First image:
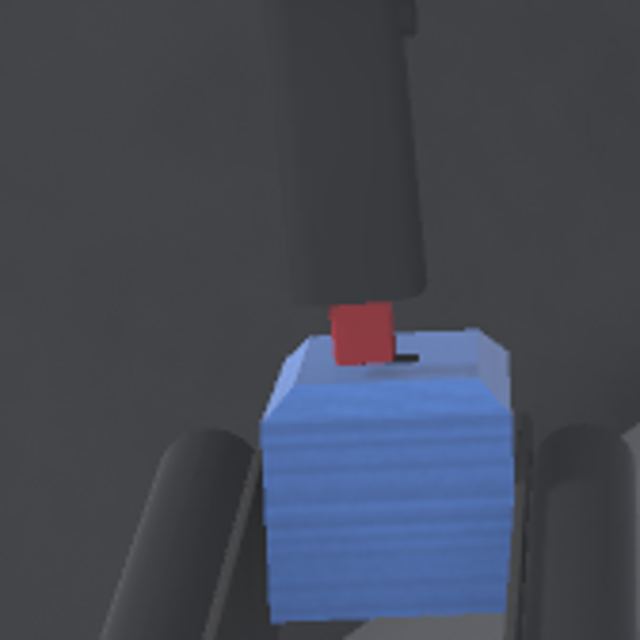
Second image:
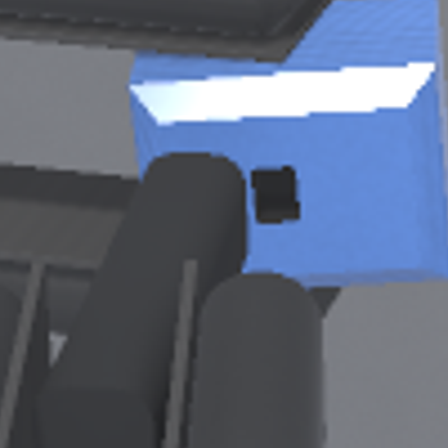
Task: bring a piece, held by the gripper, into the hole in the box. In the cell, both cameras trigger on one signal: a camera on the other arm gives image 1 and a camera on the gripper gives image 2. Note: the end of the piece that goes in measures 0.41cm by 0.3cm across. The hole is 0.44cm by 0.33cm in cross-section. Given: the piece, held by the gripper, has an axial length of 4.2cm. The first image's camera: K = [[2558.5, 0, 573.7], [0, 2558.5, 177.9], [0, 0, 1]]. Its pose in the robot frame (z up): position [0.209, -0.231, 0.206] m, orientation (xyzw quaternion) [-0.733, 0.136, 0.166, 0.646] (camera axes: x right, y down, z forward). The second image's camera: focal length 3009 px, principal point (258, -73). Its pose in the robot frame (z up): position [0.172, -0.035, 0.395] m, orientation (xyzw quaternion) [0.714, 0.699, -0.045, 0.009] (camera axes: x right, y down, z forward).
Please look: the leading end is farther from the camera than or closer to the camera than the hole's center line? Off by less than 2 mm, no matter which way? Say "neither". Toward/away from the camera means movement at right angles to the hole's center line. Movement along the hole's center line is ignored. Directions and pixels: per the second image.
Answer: neither

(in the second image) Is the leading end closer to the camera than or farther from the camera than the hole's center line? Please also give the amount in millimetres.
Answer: Closer, 0.1 mm

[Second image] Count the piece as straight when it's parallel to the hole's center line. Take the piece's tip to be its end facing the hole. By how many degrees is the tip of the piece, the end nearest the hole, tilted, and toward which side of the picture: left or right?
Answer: 5° to the right

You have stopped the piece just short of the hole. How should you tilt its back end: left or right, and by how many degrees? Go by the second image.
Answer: Right, 5°

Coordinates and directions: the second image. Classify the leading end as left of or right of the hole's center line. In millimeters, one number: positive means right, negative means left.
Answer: -5.0

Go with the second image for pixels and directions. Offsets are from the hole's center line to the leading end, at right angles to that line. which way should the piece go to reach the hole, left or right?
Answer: right

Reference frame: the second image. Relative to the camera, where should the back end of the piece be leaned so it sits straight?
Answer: Away from the camera

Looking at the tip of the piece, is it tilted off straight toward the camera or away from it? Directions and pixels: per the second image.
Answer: Away
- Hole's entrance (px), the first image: (388, 359)
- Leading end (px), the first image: (366, 358)
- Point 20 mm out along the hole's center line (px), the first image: (376, 81)
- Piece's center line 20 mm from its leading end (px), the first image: (338, 76)
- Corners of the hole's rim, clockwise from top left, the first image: (359, 356), (419, 353), (418, 362), (356, 365)
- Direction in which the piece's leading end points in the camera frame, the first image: [0.08, 0.98, 0.20]
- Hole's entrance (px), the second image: (275, 195)
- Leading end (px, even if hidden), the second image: (206, 188)
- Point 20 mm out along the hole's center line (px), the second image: (257, 325)
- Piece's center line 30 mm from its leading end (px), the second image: (130, 372)
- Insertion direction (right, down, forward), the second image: [0.06, -0.34, 0.94]
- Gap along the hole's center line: 1.1 mm
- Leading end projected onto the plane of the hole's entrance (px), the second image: (207, 182)
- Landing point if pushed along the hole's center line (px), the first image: (366, 373)
